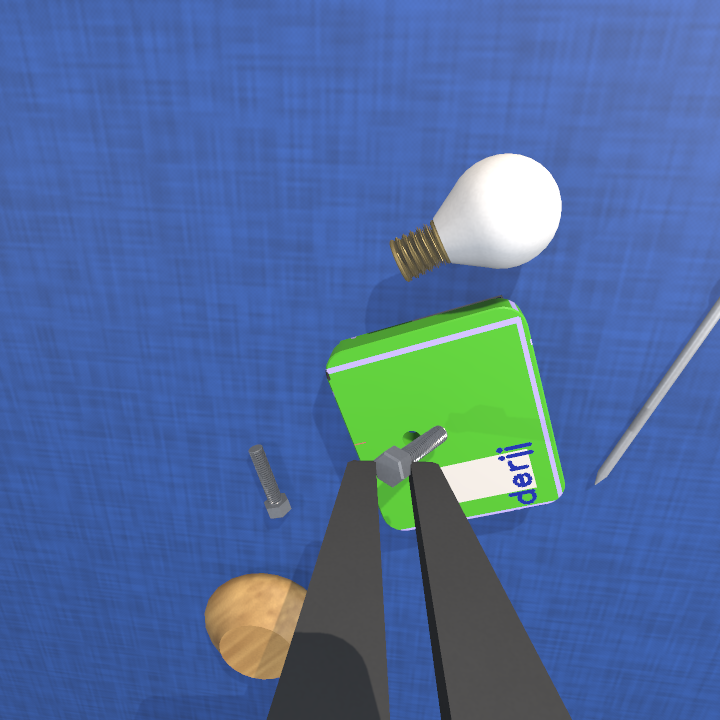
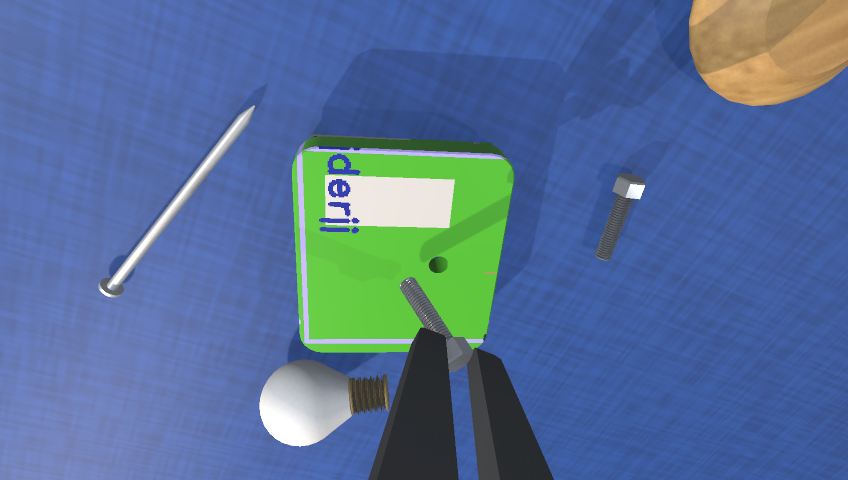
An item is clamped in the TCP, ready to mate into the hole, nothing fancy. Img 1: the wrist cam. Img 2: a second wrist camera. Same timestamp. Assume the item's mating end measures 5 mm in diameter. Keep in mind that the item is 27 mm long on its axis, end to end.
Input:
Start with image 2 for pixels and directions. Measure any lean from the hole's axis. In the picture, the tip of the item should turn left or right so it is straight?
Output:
right
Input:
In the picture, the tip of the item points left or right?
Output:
left
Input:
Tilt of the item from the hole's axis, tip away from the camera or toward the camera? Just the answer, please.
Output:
Toward
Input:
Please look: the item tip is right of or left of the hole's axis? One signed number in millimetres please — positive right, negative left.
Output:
-9
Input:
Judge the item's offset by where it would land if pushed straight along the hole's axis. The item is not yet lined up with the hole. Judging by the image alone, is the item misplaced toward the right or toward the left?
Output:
Toward the left
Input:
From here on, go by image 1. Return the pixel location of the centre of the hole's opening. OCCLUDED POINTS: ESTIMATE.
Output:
[412, 438]
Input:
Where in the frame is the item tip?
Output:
[439, 433]
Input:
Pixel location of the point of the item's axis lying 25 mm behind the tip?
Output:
[391, 467]
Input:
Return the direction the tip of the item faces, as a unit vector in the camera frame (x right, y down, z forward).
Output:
[0.58, -0.21, 0.78]
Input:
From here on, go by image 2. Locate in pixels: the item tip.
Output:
[407, 283]
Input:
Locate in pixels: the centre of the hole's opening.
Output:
[438, 264]
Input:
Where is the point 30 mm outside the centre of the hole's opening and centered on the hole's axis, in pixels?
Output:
[454, 335]
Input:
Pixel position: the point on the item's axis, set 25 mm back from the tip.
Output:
[455, 358]
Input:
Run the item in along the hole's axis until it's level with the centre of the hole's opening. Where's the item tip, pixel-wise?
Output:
[405, 272]
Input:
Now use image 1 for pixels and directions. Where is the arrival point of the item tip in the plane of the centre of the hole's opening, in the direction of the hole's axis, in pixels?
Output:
[439, 424]
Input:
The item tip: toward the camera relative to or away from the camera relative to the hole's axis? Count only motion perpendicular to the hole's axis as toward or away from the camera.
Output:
Toward
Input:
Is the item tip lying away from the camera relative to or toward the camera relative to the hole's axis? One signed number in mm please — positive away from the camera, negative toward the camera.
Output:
-5
